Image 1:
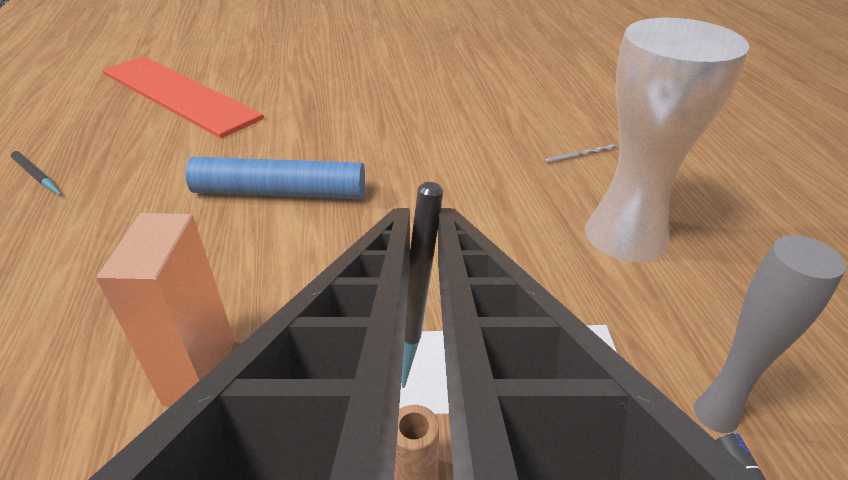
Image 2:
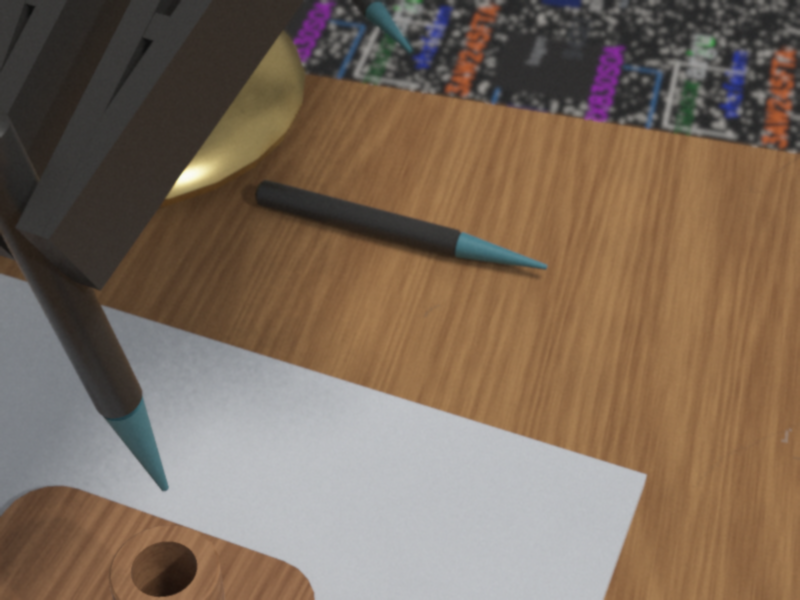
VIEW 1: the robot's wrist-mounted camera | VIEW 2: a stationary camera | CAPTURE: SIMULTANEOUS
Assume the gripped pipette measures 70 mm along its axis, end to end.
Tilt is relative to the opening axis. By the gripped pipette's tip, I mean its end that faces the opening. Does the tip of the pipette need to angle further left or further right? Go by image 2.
Further left
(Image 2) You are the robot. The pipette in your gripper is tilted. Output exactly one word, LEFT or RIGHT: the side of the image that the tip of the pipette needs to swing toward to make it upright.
LEFT
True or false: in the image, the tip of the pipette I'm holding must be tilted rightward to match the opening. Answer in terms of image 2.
False
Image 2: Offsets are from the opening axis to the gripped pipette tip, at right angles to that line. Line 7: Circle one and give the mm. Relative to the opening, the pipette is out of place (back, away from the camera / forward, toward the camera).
Forward, toward the camera, 2.0 mm
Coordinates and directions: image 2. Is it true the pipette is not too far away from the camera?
Yes
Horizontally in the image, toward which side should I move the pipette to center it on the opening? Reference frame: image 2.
The left.
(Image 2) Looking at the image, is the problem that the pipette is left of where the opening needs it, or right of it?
It's right of it.
